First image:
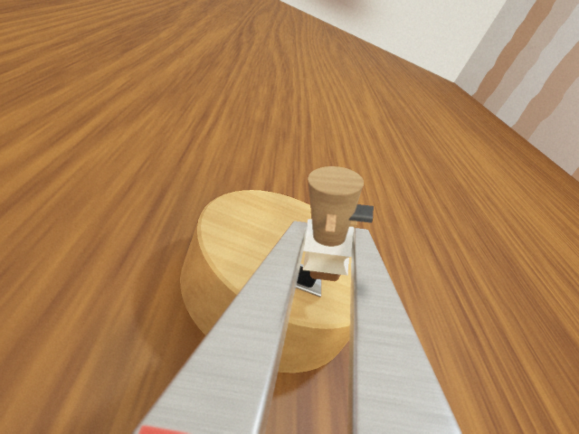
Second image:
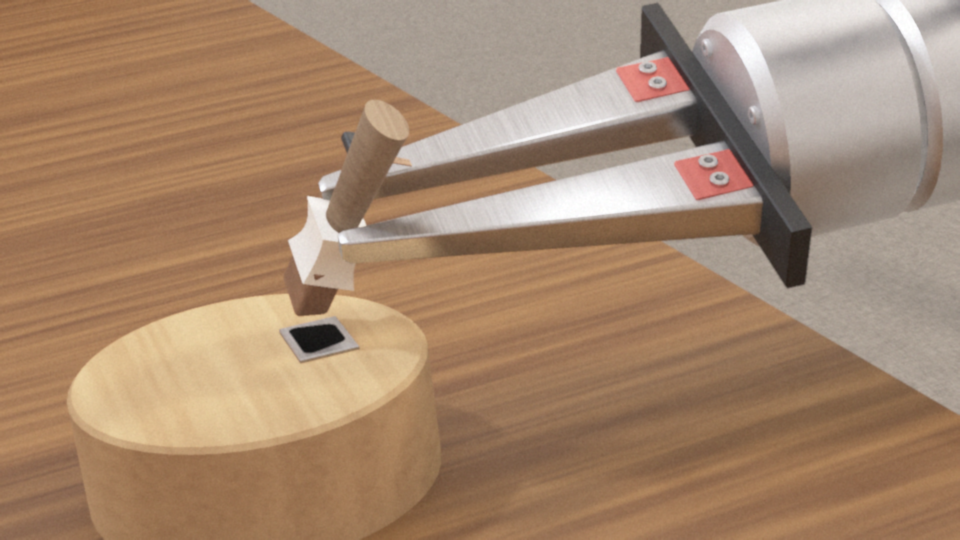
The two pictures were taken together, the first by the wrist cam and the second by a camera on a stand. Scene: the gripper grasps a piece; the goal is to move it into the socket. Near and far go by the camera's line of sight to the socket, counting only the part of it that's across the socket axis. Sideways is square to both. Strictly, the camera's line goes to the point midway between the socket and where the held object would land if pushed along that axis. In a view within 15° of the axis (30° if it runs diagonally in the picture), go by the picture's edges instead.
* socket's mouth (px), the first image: x=298, y=274
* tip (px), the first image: x=325, y=270
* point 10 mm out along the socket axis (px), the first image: x=307, y=259
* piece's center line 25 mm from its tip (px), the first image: x=328, y=241
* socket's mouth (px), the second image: x=318, y=336
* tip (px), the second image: x=305, y=298
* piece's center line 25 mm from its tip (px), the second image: x=336, y=230
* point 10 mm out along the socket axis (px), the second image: x=313, y=304
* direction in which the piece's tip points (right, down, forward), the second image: [-0.39, 0.76, 0.52]
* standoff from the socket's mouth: 0.0080 m
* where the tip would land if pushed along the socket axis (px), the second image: x=309, y=324
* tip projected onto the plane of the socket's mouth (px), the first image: x=317, y=281
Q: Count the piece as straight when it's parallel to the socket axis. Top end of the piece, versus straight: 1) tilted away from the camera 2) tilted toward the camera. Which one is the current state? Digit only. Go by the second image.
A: 2
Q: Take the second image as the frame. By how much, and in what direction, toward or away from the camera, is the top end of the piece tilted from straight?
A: 17° toward the camera
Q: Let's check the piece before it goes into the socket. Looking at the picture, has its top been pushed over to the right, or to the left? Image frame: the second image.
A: Right
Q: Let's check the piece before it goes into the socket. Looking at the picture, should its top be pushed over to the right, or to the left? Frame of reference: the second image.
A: Left
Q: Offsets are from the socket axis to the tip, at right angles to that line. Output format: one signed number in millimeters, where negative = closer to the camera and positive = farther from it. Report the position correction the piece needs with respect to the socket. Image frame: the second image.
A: -9.8
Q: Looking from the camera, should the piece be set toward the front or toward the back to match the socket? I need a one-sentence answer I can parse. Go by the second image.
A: It should be set toward the front.
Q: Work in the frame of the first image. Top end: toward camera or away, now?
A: toward
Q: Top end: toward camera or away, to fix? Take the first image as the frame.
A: away
